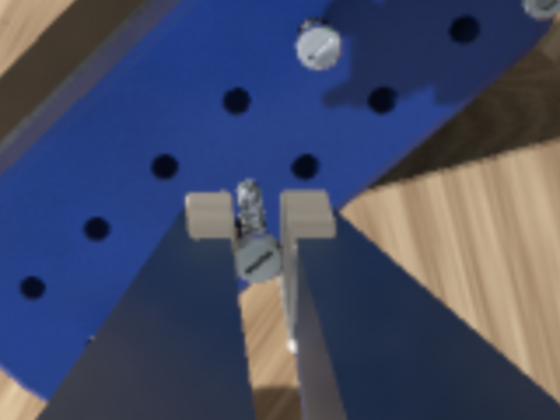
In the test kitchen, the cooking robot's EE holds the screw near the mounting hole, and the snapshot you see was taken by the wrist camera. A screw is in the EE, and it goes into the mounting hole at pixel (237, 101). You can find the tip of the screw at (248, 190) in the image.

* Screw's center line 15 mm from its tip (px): (255, 239)
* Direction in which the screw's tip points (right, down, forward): [0.11, -0.41, 0.90]
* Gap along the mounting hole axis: 17.7 mm
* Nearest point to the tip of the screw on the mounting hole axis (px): (244, 147)
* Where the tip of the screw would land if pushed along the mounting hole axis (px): (241, 140)

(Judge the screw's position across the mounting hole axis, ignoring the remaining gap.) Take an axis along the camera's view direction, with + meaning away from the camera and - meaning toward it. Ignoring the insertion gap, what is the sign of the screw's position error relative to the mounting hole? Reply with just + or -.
+

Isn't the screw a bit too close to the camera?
No
